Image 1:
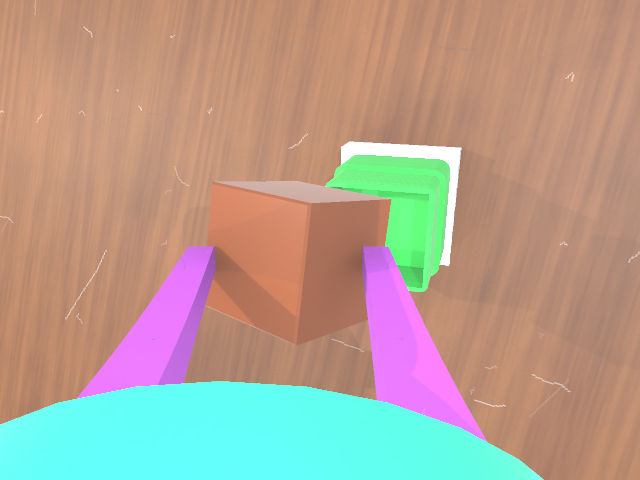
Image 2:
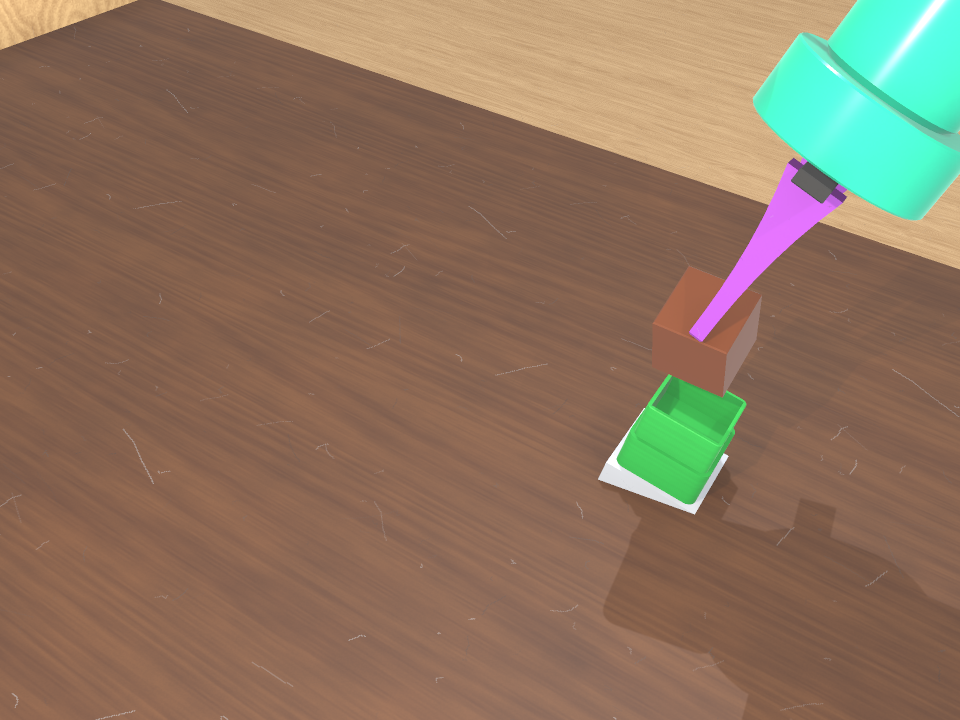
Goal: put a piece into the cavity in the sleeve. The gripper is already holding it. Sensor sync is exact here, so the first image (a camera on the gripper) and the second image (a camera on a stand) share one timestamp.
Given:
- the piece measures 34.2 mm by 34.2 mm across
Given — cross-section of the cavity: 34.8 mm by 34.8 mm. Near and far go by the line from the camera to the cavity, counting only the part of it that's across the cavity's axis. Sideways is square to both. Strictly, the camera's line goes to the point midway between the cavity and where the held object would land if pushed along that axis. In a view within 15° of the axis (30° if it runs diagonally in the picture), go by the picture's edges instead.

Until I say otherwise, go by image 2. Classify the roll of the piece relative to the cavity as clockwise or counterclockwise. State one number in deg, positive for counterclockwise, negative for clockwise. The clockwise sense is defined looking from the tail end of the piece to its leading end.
-1
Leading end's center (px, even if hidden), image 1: (336, 246)
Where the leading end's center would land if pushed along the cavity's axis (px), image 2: (679, 402)
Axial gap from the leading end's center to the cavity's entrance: 32 mm
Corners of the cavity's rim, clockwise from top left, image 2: (679, 365), (743, 402), (718, 443), (651, 405)
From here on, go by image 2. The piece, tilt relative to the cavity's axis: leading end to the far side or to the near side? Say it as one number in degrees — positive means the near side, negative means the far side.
-21
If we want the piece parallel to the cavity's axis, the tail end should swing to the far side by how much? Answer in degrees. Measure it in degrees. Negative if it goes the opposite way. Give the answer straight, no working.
+21
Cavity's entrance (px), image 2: (698, 403)
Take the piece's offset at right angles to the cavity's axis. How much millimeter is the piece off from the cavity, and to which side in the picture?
8 mm to the left
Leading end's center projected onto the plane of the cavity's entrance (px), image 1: (360, 215)
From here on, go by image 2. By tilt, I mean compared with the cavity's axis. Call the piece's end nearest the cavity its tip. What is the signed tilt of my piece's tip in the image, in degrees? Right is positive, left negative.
12°
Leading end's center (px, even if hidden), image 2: (704, 354)
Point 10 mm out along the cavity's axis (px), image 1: (370, 247)
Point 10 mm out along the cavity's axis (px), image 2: (706, 388)
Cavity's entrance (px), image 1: (376, 237)
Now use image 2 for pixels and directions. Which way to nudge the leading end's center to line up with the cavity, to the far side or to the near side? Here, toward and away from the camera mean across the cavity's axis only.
Far side
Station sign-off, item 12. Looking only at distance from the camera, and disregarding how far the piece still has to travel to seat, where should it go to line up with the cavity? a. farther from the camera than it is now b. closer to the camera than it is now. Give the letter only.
a
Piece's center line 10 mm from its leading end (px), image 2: (705, 341)
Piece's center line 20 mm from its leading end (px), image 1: (291, 253)
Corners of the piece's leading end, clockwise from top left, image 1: (300, 183), (390, 200), (374, 314), (290, 284)
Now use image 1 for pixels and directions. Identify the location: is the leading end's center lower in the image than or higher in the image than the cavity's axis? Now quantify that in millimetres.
8 mm higher
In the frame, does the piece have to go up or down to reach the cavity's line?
It has to go down in the frame.
